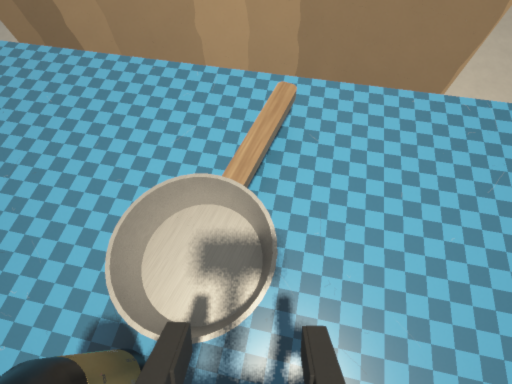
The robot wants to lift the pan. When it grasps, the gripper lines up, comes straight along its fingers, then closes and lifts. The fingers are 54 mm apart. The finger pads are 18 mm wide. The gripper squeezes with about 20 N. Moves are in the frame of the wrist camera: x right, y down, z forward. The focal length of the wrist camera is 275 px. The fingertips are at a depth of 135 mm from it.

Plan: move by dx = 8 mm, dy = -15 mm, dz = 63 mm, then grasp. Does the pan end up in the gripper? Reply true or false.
false
